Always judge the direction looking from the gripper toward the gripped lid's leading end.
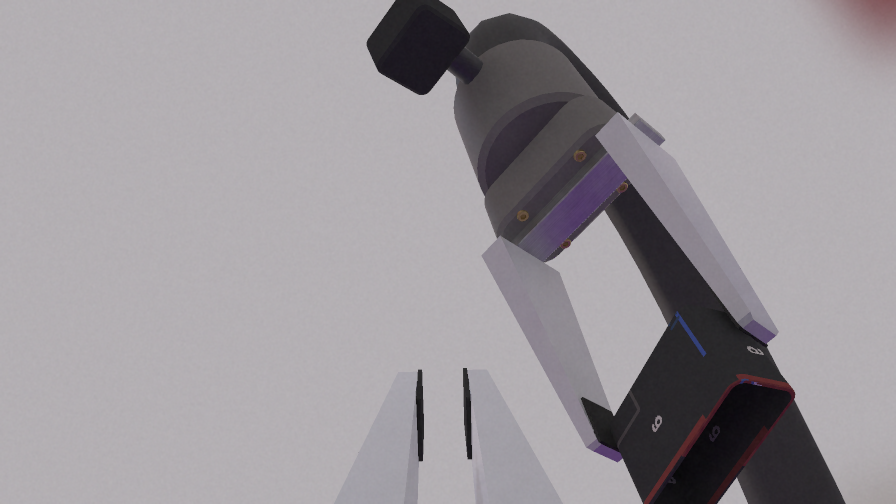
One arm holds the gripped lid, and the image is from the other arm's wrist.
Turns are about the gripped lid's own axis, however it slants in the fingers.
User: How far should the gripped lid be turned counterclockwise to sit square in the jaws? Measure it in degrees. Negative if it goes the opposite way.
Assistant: 20

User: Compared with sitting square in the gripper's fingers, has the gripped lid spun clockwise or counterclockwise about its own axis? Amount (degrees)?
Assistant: Clockwise, 20°
